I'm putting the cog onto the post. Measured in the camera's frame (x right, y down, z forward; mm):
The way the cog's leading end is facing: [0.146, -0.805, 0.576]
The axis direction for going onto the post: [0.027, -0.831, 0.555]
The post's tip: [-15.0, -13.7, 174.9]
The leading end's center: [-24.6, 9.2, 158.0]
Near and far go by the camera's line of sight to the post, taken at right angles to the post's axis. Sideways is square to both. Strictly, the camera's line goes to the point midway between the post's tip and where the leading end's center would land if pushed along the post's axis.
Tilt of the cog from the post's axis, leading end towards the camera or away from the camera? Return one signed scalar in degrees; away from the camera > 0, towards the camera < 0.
1
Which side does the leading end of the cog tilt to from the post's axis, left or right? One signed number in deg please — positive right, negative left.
7
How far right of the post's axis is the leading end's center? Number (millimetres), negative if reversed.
-8.9
